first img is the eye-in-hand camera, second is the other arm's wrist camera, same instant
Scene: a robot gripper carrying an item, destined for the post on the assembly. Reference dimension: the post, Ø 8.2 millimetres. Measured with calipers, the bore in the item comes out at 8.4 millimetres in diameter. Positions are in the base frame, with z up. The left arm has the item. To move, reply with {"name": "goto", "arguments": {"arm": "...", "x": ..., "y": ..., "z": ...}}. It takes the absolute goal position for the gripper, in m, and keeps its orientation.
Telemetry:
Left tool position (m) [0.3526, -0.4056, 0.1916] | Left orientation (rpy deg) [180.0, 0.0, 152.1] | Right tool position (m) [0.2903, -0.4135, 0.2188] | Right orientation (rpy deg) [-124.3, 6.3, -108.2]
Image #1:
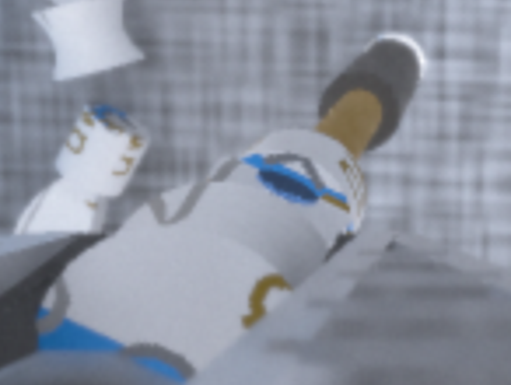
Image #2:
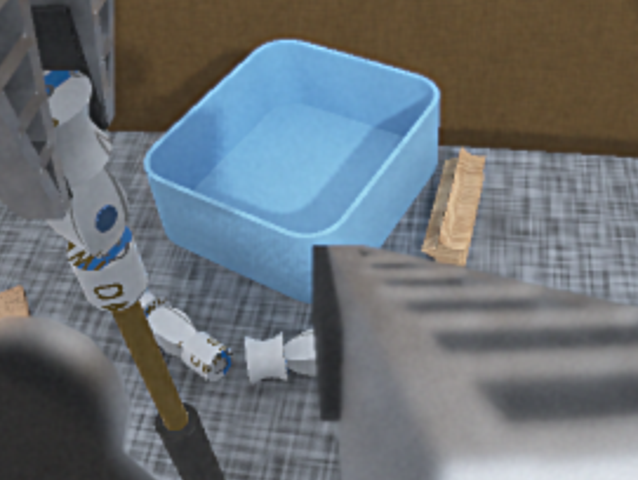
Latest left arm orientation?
[180.0, 0.0, 152.1]
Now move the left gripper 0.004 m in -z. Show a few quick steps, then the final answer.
Now at [0.3526, -0.4056, 0.1916]
Move by [0.0000, 0.0000, -0.0040]
x: 0.3526 + 0.0000 = 0.3526
y: -0.4056 + 0.0000 = -0.4056
z: 0.1916 - 0.0040 = 0.1876
Answer: {"name": "goto", "arguments": {"arm": "left", "x": 0.3526, "y": -0.4056, "z": 0.1876}}
